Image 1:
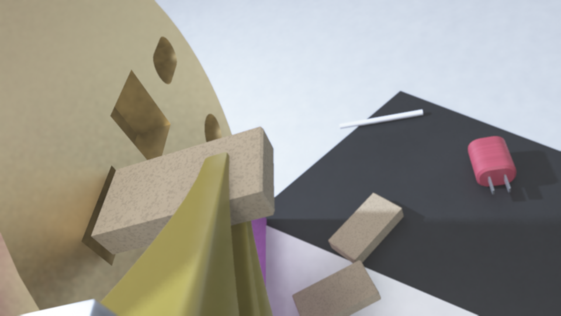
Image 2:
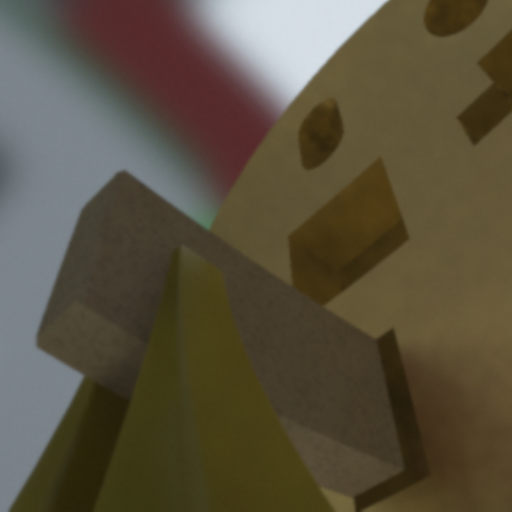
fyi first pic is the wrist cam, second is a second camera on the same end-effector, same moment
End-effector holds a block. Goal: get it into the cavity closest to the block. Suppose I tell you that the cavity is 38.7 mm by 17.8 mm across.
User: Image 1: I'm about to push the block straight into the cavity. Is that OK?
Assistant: Yes. It's lined up and straight, so push it straight in.

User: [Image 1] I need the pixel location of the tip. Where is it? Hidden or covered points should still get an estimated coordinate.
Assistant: (112, 210)

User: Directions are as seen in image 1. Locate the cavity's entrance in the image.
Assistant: (111, 213)

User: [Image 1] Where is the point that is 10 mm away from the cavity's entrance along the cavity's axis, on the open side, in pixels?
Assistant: (132, 207)

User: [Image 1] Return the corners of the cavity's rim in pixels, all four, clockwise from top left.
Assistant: (111, 165), (135, 190), (111, 266), (81, 241)

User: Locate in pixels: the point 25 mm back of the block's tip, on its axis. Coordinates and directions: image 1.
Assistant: (166, 195)

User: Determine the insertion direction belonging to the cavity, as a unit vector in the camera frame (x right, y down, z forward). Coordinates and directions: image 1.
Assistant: [-0.94, 0.26, 0.22]

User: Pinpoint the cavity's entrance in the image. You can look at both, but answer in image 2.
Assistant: (376, 416)

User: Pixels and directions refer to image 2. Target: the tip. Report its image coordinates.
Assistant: (367, 416)

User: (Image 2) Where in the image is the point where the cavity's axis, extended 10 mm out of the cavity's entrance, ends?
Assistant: (343, 399)

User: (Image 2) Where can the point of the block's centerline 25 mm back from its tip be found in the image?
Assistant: (277, 369)

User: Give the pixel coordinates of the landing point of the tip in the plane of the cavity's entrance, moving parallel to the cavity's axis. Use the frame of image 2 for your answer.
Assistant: (372, 418)

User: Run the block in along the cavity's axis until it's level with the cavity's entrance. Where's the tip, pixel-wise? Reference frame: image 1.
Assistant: (109, 211)

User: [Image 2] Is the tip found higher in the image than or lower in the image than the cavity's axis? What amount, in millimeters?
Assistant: 0.9 mm lower
